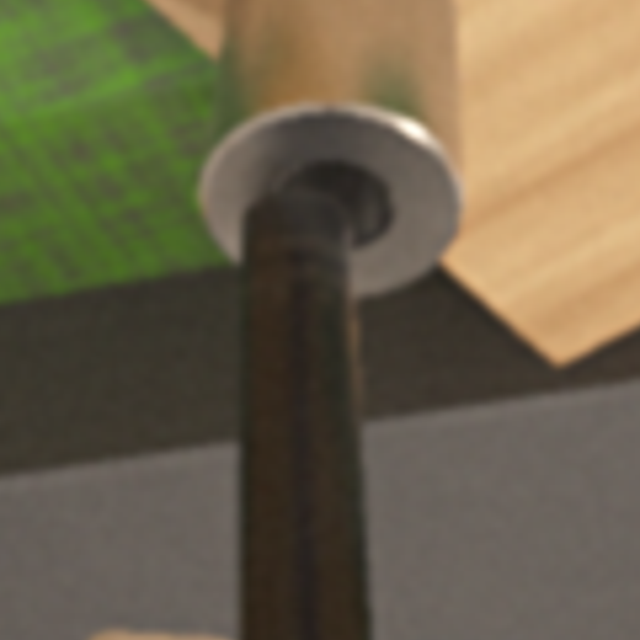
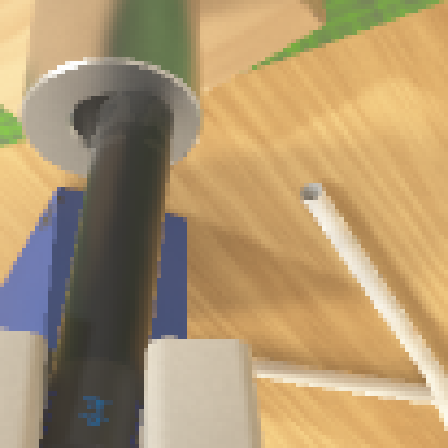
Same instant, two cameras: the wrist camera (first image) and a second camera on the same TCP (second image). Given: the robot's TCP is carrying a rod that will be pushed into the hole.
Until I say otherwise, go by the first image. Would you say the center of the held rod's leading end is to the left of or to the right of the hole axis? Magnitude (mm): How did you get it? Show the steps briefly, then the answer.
Tip at [295, 225], hole at [332, 206]
Gap along the axis ≈ 0.6 mm
Pushed straight in, it lands at [295, 219]
Its miss has a component of 35.6 px to the left
Scale that way ≈ 12.57 px/mm
Offset = 35.6 / 12.57 = 2.8 mm
Answer: Left, 2.8 mm
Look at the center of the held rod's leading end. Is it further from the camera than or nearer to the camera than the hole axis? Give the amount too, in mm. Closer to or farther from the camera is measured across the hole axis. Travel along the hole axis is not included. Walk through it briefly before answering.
The first image: tip at [295, 225], hole at [332, 206]
The second image: tip at [136, 119], hole at [111, 124]
Let g be the gap along the axis, d the offset away from the first image's camera, and s the offset to the right in the first image
s ≈ -2.8 mm
In the first image it looks 1.5 mm out along the axis: 0.73 g + 0.69 d + 0.01 s = 1.5
In the second image it looks -0.7 mm out along the axis: 0.73 g - 0.68 d - 0.01 s = -0.7
Solving: g = 0.5 mm, d = 1.6 mm
Answer: Further, 1.6 mm
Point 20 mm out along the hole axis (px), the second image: [104, 259]
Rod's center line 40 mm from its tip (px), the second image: [94, 401]
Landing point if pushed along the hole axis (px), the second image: [136, 116]
